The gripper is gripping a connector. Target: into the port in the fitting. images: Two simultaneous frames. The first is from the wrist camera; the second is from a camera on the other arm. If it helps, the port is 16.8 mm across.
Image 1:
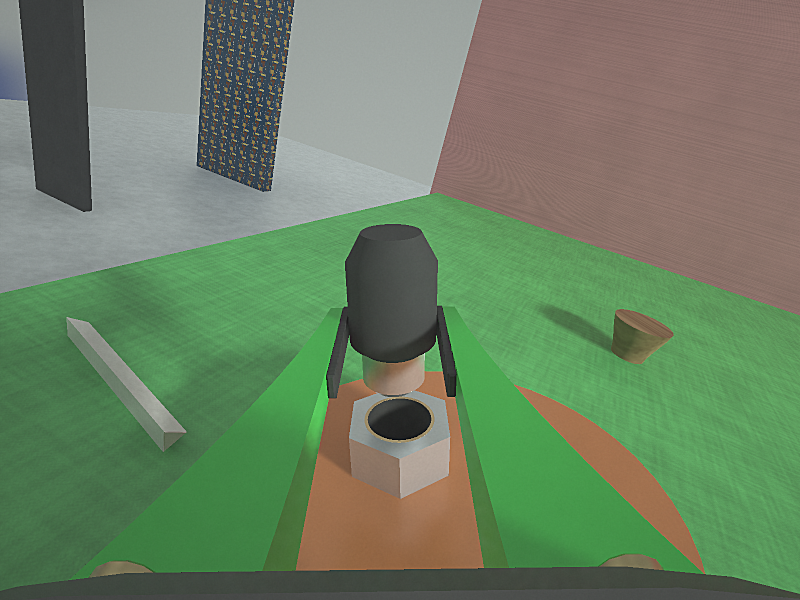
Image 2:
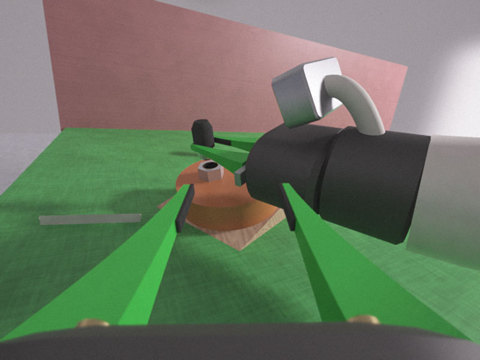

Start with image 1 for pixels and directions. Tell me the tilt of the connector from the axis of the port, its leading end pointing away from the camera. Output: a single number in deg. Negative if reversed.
-1

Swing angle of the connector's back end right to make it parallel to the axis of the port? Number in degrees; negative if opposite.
0

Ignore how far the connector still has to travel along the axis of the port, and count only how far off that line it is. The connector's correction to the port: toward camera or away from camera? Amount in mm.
Toward camera, 3.5 mm.
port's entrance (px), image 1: (399, 418)
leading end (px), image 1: (394, 384)
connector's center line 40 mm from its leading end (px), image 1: (391, 237)
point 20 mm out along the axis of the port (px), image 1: (398, 353)
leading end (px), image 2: (206, 158)
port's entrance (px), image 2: (210, 165)
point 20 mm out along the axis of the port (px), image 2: (208, 148)
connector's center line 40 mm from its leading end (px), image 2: (201, 122)
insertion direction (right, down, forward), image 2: [0.06, 0.86, 0.51]
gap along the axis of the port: 8.3 mm
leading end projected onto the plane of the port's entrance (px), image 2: (207, 165)
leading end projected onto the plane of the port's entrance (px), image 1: (394, 409)
